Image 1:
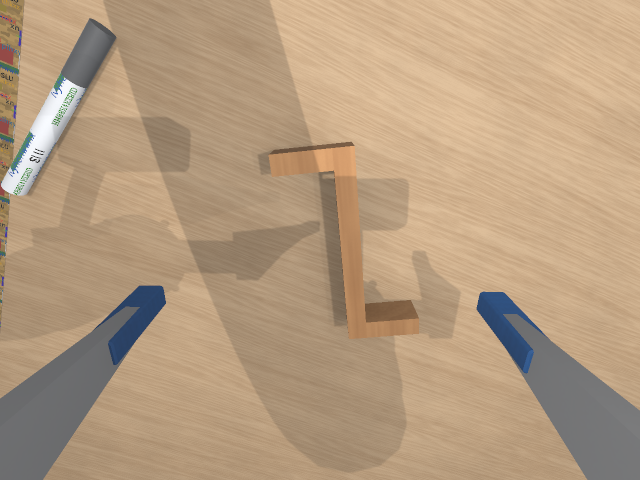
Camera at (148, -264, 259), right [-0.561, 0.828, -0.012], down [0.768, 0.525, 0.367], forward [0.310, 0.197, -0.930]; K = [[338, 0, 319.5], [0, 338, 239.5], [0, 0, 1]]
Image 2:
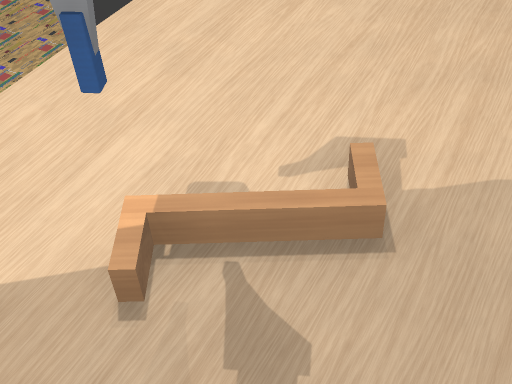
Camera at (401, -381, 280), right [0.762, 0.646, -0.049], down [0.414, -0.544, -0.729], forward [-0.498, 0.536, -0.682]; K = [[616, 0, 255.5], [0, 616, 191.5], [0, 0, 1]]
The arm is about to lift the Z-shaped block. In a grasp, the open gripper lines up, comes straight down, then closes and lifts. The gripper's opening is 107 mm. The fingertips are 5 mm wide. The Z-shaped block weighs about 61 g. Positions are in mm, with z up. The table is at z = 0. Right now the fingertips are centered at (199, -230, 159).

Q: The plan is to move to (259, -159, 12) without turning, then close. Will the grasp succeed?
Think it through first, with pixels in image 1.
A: Open fingertips: (289, 297) and (416, 299)
Their height above the table: 12 mm
Way in: clear.
The fingers overlap it by 16 mm from their tips.
Width at the pads: 15 mm
Once gripped, the pads press on it about 5° from head-on.
Weight: about 61 g
Center of mass: (350, 246), 49 mm horizontally from the middle of where it's gripped
The pads can hold that.
Answer: Yes.

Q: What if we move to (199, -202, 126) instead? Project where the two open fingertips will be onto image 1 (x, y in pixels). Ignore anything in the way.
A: (255, 288) and (493, 293)

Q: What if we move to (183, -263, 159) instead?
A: (91, 207) and (437, 213)
